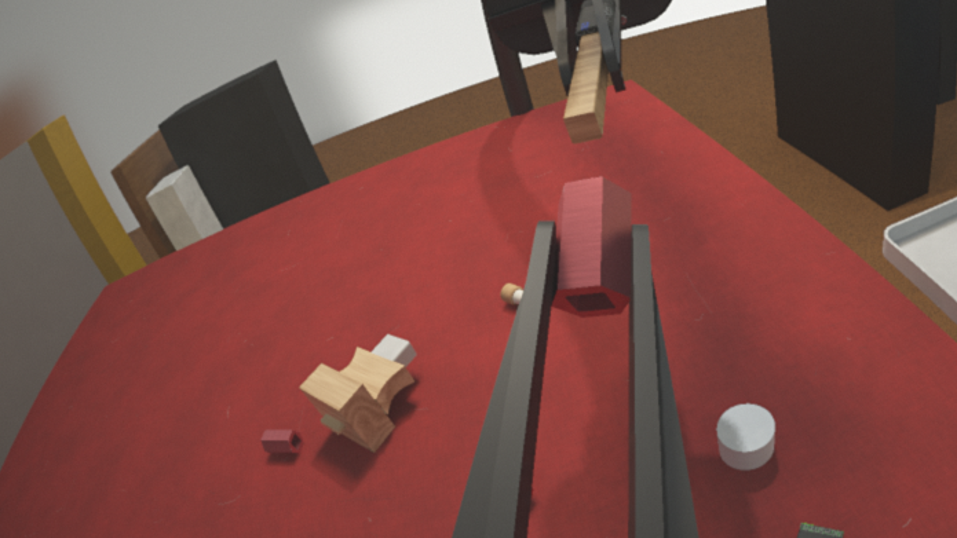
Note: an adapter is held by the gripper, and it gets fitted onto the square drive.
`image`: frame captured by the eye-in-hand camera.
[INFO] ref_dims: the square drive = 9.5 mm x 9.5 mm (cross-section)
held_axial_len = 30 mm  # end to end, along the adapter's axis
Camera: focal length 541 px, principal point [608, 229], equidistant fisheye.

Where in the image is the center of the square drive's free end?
[583, 128]

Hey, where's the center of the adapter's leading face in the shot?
[594, 197]

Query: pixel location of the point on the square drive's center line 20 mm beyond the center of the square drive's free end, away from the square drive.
[577, 168]

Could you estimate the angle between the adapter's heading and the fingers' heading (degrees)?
16 degrees

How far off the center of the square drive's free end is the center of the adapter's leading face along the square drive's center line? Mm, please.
24.2 mm

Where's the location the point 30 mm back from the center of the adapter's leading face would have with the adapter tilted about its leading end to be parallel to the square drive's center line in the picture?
[586, 282]

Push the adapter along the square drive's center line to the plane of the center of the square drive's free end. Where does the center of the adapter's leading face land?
[599, 147]

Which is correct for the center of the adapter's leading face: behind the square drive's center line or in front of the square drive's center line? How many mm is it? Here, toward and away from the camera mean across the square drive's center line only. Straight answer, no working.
Behind, 6.0 mm

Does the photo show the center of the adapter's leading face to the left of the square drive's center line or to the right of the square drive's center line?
Right

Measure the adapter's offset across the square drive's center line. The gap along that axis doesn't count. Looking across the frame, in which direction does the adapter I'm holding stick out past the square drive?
To the right.

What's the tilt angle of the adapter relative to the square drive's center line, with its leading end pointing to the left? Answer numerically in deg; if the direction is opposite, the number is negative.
3

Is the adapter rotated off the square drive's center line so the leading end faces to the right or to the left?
Left

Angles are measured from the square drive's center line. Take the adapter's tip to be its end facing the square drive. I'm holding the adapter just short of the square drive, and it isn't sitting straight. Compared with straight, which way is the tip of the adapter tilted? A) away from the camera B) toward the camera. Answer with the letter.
B

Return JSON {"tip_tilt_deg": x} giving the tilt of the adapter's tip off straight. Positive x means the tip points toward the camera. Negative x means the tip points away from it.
{"tip_tilt_deg": 16}
